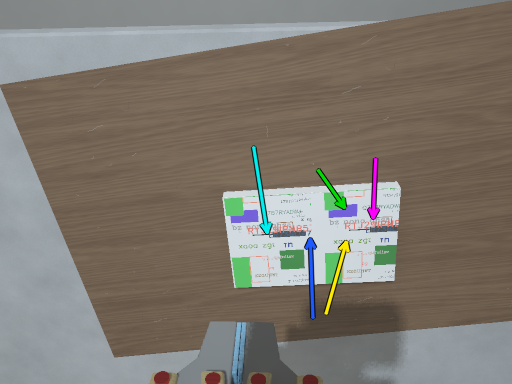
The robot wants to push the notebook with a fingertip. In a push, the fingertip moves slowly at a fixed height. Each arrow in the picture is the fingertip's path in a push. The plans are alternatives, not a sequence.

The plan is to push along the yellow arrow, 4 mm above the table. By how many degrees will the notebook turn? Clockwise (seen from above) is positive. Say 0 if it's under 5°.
-21

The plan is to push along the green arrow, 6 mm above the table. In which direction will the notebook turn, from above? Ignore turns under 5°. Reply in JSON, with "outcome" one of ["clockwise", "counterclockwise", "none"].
{"outcome": "clockwise"}

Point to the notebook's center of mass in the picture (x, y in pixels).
(311, 237)

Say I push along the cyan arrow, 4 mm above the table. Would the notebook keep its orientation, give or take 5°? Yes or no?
No
